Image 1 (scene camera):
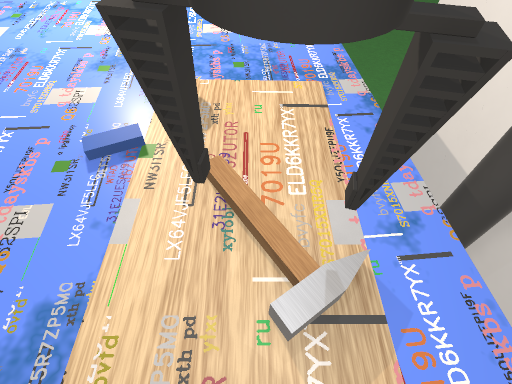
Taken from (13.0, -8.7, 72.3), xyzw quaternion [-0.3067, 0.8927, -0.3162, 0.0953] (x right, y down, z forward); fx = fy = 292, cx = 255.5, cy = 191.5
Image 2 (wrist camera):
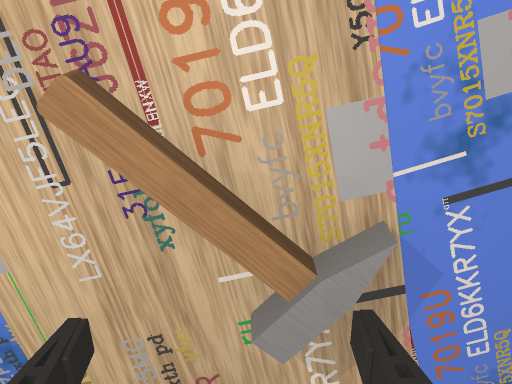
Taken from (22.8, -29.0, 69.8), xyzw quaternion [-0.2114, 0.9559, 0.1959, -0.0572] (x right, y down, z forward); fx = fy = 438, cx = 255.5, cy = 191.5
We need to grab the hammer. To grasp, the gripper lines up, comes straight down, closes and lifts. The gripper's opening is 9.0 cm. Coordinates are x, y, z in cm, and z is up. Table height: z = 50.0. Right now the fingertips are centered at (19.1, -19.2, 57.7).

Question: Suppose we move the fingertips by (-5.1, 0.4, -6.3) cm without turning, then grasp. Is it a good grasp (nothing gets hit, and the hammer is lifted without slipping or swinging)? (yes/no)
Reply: yes

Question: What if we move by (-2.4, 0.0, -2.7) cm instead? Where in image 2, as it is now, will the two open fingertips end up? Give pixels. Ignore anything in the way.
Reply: (168, 306) and (385, 300)

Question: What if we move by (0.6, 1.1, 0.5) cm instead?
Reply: (59, 362) and (322, 354)

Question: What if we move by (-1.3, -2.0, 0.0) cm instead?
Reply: (148, 303) and (414, 296)

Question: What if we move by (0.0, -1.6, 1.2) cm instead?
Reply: (94, 324) and (385, 315)

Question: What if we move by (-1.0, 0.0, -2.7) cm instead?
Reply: (137, 296) and (357, 290)
